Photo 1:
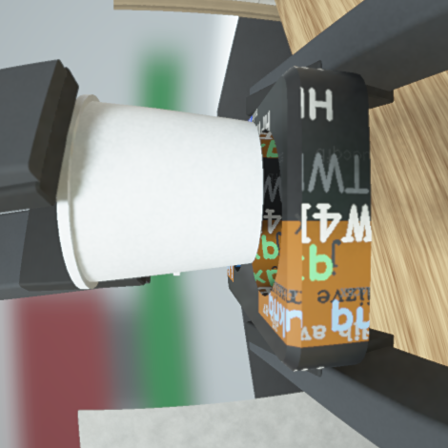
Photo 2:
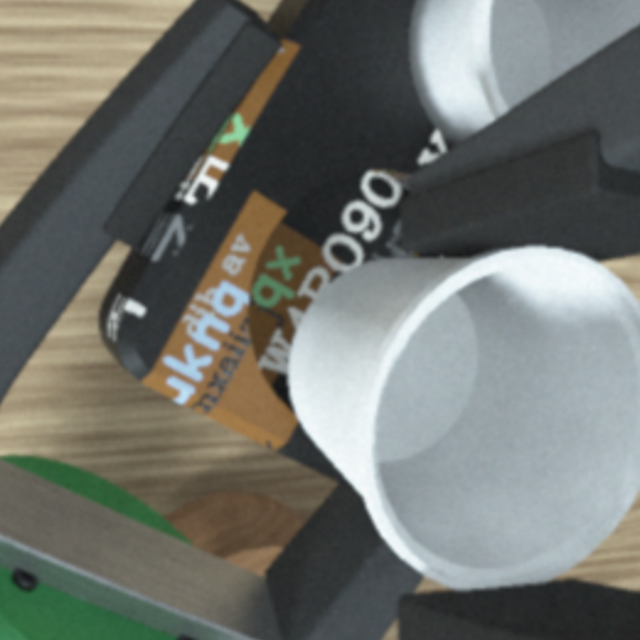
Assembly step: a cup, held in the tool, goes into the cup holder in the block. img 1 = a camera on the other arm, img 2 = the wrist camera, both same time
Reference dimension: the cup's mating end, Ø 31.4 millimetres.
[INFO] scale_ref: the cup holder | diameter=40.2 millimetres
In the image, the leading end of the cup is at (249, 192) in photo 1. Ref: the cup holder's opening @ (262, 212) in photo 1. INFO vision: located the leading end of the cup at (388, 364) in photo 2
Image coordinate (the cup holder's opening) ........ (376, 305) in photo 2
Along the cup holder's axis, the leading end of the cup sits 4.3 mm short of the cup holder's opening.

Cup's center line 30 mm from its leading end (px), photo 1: (114, 191)
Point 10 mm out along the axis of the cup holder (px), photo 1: (220, 212)
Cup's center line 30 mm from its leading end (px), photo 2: (496, 412)
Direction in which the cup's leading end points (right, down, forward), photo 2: [-0.49, -0.24, 0.84]
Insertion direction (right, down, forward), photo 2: [-0.49, -0.24, 0.84]
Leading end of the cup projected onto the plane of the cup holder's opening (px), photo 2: (376, 358)
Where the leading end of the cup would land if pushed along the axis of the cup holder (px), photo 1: (268, 192)
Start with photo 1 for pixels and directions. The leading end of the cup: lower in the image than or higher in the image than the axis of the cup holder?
Higher
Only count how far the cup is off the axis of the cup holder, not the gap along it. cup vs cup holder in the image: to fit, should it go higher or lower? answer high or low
low
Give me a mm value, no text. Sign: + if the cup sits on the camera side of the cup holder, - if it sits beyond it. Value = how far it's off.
6.7
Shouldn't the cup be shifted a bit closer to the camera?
No
